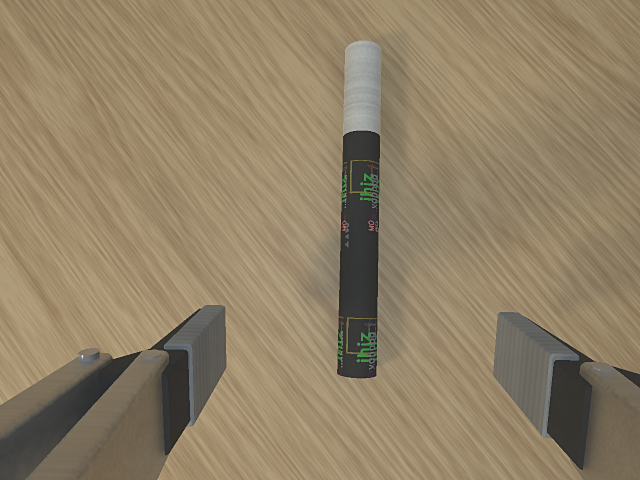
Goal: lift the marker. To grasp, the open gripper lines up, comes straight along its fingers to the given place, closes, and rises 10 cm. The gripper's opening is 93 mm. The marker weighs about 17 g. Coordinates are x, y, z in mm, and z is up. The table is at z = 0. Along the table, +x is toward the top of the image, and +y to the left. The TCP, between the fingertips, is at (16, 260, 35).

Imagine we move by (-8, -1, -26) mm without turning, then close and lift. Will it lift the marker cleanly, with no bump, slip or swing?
Yes.

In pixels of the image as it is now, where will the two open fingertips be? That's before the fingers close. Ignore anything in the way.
(245, 350) and (474, 356)

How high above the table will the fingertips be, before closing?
9 mm

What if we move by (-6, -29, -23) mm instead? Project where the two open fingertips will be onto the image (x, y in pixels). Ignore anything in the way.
(312, 345) and (547, 352)

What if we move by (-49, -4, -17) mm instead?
(245, 464) and (494, 473)

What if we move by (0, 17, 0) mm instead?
(178, 337) and (445, 344)

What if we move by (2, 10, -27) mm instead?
(218, 326) and (444, 332)

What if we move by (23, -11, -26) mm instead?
(270, 275) and (495, 280)
